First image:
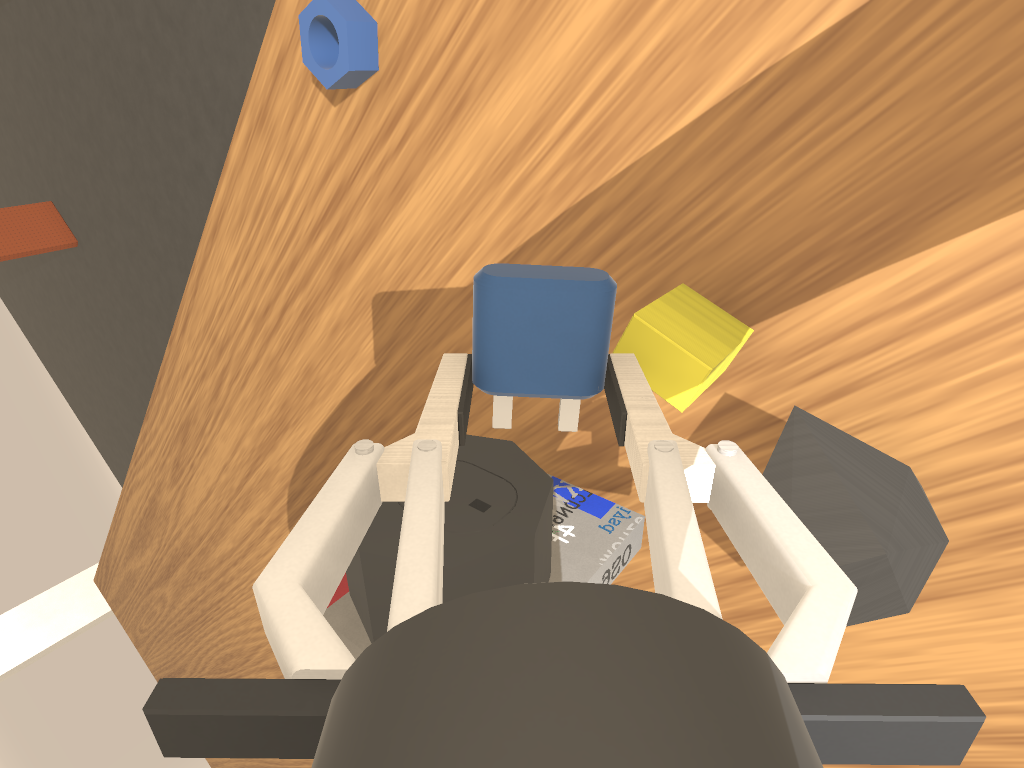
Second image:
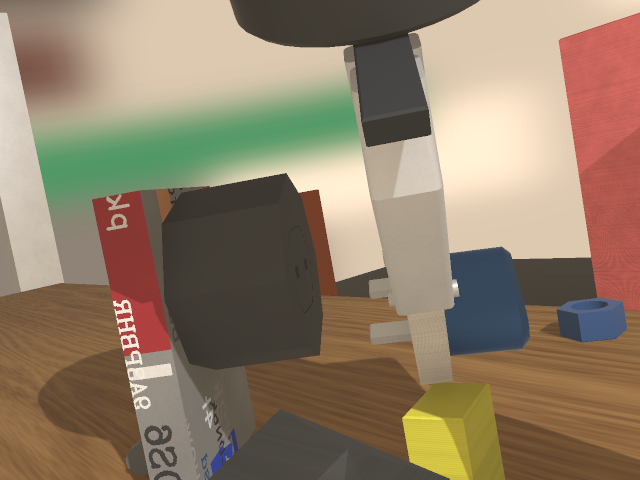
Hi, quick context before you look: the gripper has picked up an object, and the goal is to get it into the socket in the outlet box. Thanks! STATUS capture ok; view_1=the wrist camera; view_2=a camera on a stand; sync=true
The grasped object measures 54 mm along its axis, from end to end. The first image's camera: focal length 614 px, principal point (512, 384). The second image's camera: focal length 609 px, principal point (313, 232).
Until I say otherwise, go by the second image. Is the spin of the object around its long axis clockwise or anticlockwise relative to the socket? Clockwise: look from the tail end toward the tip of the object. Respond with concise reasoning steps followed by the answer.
Across its tip, its midline runs from (369, 283) to (370, 341)
Matched to the socket, that would run from (373, 303) to (366, 320)
So it's rolled about 37° anticlockwise
=> Anticlockwise
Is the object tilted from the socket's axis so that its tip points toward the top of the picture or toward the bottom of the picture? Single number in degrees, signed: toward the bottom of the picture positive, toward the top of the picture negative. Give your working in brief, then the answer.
Tip at (369, 311)
50 mm back along its center line: (507, 295)
If it were straight, that would be at (505, 291)
The difference has a component of 4.9 px toward the bottom of the picture
At about 2.79 px/mm, that's 4.9 / 2.79 = 1.8 mm
Its tail end leans asin(1.8 / 50) = 2° that way, so its tip points toward the top of the picture
=> -2
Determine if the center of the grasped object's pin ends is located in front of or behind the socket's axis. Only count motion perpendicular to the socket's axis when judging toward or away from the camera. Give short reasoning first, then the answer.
The second image: tip at (369, 311), socket at (301, 268)
The first image: tip at (534, 427), socket at (456, 493)
Let g be the gap along the axis, d the offset away from the second image's camera, and s the offset downward in the second image
s ≈ 20.9 mm
In the second image it looks 22.7 mm out along the axis: 0.98 g + 0.18 d - 0.01 s = 22.7
In the first image it looks 27.4 mm across the axis (right is positive): -0.59 d + 0.81 s = 27.4
Solving: g = 26.6 mm, d = -17.7 mm
=> In front
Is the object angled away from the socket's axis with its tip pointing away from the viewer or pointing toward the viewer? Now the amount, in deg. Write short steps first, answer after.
If it were straight, the object would be seen about 85° from end-on
It's seen about 83° from end-on
Its tail end leans 85 - 83 = 2° toward the viewer, so its tip points away from the viewer
=> 2° away
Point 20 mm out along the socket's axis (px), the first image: (453, 446)
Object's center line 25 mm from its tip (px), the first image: (539, 360)
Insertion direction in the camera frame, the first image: [0.01, 0.88, 0.47]
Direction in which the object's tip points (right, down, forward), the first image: [-0.04, 0.88, 0.47]
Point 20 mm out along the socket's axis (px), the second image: (349, 260)
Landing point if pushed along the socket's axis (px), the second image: (301, 321)
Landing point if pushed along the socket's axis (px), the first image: (533, 491)
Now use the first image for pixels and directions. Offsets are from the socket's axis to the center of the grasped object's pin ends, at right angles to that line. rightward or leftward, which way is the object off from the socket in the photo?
rightward
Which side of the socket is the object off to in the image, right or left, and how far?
Right, 27.5 mm
